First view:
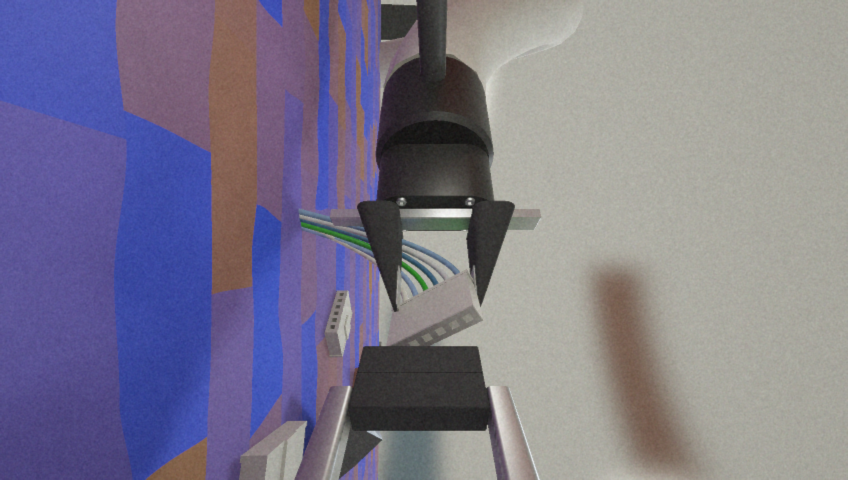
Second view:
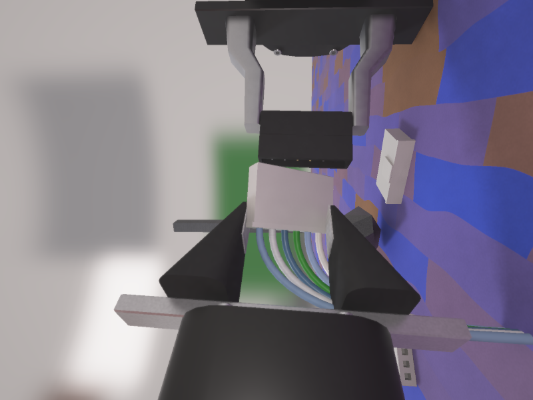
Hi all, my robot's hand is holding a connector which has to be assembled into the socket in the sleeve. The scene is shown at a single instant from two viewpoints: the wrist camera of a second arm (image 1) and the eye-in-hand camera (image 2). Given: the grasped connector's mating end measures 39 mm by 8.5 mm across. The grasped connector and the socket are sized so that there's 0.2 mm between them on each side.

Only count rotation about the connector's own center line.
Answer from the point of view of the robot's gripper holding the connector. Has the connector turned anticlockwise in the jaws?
No

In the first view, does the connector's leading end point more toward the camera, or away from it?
Toward
